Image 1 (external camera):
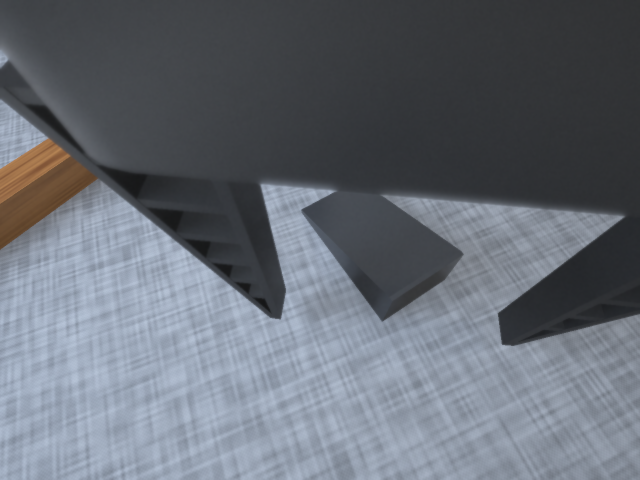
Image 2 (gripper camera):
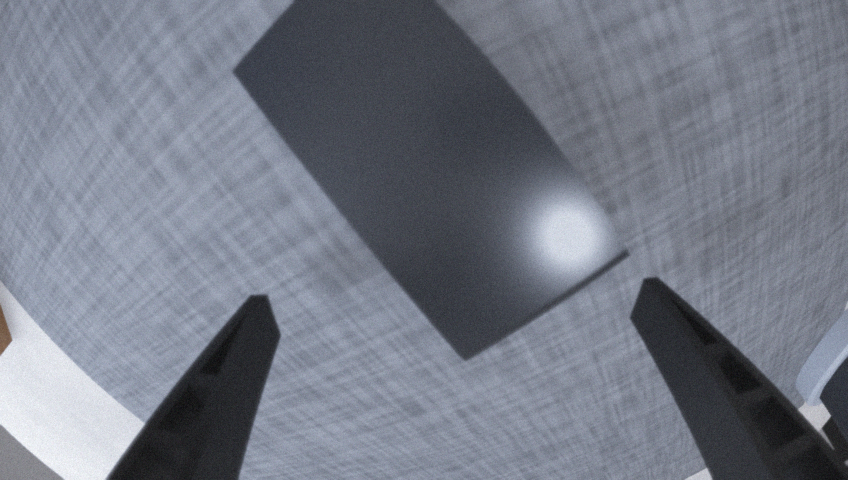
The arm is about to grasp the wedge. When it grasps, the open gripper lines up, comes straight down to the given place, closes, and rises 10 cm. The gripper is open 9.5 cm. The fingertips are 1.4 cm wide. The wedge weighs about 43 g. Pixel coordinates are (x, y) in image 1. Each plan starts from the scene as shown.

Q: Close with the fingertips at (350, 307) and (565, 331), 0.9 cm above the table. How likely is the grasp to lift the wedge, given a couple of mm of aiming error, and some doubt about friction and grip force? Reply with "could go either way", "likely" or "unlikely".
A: unlikely

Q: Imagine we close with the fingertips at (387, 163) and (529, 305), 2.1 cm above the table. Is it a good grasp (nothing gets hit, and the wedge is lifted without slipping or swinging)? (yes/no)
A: no
